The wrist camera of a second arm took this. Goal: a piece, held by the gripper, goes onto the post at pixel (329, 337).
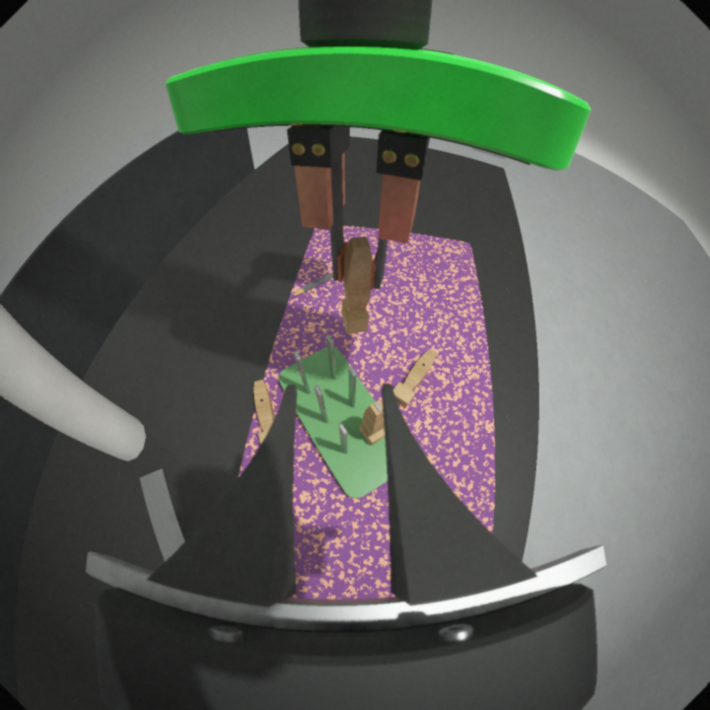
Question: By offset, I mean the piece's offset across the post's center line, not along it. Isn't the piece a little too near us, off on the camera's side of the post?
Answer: Yes

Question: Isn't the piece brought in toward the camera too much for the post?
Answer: Yes

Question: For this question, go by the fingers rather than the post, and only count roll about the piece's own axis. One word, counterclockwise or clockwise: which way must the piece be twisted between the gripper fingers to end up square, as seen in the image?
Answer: clockwise

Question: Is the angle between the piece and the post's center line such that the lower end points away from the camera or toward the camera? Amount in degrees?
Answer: Toward, 1°

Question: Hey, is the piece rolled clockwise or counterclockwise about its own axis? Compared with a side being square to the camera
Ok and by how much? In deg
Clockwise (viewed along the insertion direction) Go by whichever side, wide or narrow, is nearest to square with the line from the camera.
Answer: Counterclockwise, 16°

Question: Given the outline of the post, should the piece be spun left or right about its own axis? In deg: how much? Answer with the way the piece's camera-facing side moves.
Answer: Right, 19°

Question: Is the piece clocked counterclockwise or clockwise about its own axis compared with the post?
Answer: Clockwise
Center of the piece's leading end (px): (354, 321)
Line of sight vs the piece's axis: 38°
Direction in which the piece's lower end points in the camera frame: [-0.05, 0.52, 0.85]
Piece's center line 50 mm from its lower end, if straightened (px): (355, 266)
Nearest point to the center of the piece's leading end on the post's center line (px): (327, 315)
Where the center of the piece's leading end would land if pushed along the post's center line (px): (353, 344)
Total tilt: 2°
